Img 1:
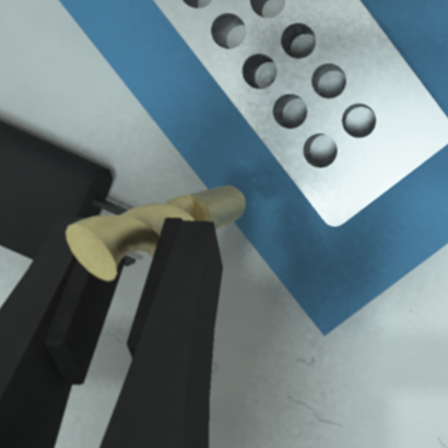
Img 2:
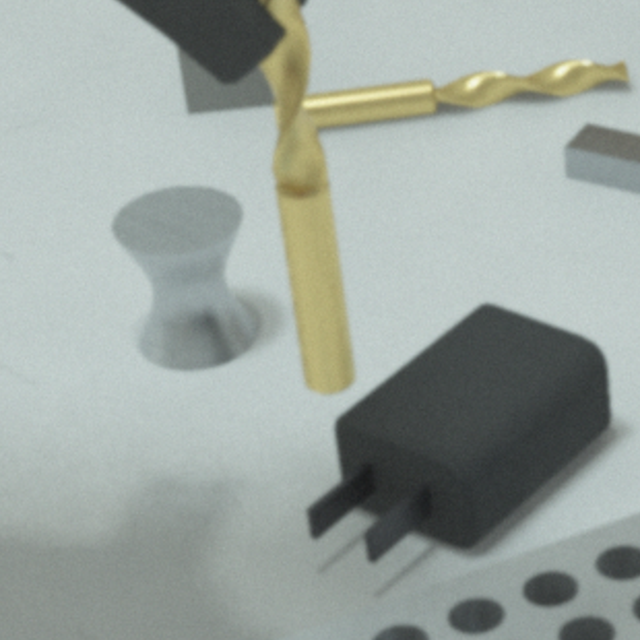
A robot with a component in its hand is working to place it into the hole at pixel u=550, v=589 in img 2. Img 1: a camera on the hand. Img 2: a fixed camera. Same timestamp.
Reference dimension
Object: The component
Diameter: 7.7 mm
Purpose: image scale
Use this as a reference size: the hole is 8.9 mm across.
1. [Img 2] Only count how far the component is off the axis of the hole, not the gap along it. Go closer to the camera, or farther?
Closer.

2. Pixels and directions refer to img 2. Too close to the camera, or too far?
Too far.

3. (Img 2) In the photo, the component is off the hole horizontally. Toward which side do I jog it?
The right side

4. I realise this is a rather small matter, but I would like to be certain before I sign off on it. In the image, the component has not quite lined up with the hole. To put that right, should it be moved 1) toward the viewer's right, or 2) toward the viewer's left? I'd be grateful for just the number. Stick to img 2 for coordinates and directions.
1

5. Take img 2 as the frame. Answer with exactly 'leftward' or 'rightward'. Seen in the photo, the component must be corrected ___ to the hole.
rightward
